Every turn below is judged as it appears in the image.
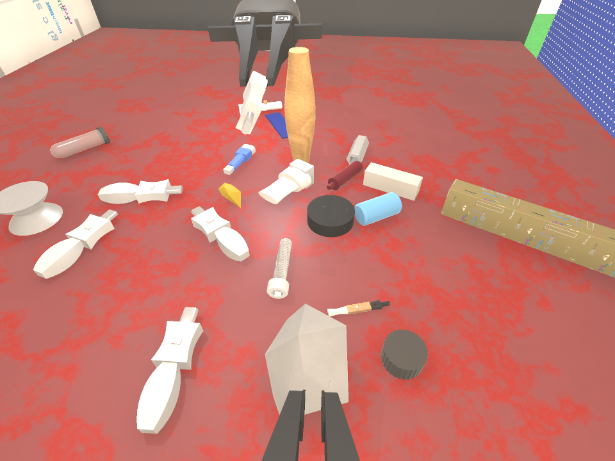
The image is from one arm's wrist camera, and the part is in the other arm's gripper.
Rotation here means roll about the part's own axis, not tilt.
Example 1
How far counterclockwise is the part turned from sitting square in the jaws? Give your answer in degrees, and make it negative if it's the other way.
-30
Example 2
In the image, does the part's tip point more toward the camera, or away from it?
Toward
